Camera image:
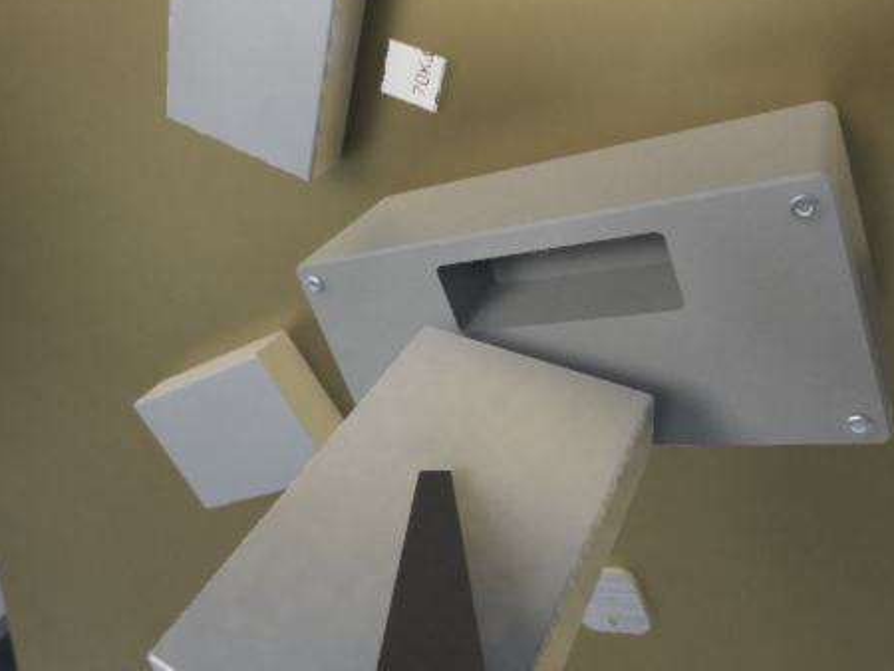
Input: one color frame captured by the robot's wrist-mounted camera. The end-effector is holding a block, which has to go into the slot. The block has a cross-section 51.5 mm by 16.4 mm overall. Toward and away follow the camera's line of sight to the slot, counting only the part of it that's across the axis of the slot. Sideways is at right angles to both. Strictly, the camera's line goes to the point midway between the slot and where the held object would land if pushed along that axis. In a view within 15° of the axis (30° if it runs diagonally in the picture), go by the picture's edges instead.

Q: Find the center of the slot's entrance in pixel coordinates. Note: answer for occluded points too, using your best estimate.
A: [552, 286]

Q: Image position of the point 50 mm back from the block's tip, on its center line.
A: [403, 594]

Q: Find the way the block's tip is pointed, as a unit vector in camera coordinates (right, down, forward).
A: [0.48, -0.49, 0.73]

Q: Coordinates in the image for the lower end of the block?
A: [533, 384]

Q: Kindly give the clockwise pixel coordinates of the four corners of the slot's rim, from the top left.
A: [434, 266], [662, 230], [686, 309], [460, 332]

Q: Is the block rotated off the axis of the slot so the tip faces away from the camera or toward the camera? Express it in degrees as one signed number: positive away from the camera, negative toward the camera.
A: -10

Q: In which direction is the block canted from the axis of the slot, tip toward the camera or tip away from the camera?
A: toward

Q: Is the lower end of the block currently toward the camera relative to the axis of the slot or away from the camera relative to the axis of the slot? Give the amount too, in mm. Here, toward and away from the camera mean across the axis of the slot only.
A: away, 16.8 mm

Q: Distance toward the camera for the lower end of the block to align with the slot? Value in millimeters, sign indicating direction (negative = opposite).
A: 16.8

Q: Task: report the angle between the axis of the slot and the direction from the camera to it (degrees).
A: 35°

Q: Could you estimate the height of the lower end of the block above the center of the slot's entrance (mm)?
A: 10.0 mm

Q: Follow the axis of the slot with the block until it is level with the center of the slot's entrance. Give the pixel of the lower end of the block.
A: [548, 357]

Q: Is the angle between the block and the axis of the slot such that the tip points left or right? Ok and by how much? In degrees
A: right, 1°

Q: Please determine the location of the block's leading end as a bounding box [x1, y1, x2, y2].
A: [425, 324, 653, 450]

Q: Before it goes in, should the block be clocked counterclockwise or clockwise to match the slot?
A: counterclockwise

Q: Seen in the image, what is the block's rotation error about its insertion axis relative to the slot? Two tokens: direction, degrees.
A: clockwise 20
